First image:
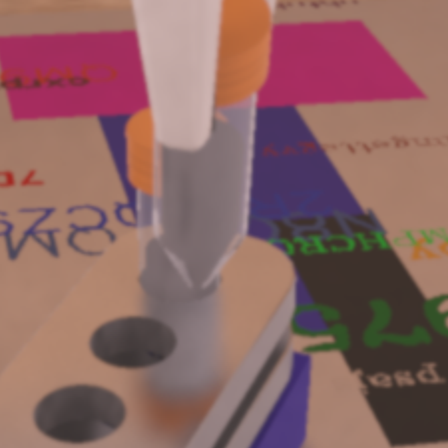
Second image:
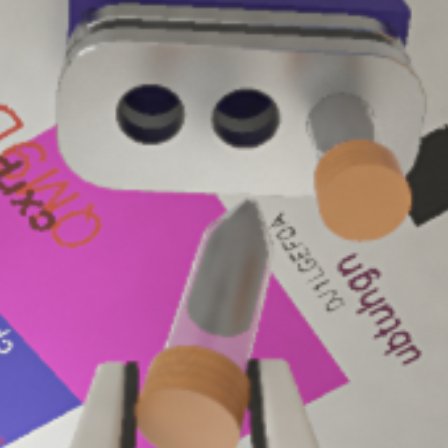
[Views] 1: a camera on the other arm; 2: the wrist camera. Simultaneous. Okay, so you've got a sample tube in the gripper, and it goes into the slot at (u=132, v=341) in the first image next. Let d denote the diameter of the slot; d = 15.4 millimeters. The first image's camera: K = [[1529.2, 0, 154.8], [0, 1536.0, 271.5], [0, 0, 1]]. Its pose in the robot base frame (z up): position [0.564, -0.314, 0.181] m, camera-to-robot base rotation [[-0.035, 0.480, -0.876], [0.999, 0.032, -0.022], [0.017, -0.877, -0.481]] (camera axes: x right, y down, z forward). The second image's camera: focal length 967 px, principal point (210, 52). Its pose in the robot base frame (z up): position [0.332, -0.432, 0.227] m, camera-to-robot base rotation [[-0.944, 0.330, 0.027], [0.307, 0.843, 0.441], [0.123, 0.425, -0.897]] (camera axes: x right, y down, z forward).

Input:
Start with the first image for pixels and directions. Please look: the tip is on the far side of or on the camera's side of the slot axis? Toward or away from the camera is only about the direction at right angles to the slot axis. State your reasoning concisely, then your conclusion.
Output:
The first image: tip at (198, 280), slot at (132, 341)
The second image: tip at (250, 203), slot at (246, 119)
Let g be the gap along the axis, d the offset away from the first image's camera, and s the offset to the right in the first image
s ≈ 11.4 mm
In the first image it looks 9.8 mm out along the axis: 0.8 g + 0.59 d - 0.02 s = 9.8
In the second image it looks -1.2 mm across the axis (right is positive): 0.97 d + 0.23 s = -1.2
Solving: g = 15.4 mm, d = -3.9 mm
Answer: Camera's side
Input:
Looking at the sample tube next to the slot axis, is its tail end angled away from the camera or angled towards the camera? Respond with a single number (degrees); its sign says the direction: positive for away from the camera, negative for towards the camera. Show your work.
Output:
If it were straight, the sample tube would be seen about 56° from end-on
It's seen about 40° from end-on
Its tail end leans 56 - 40 = 16° towards the camera, so its tip points away from the camera
Answer: -16
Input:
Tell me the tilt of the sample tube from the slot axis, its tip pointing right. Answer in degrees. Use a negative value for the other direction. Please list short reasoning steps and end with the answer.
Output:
Tip at (198, 280)
30 mm back along its center line: (202, 152)
If it were straight, that would be at (196, 120)
The difference has a component of 4.1 px right
At about 6.48 px/mm, that's 4.1 / 6.48 = 0.6 mm
Its tail end leans asin(0.6 / 30) = 1° that way, so its tip points left
Answer: -1
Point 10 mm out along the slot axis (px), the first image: (131, 294)
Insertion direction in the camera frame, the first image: [0.02, 0.83, 0.56]
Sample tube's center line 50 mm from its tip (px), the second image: (196, 393)
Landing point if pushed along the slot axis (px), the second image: (246, 165)
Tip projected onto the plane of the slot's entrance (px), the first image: (198, 354)
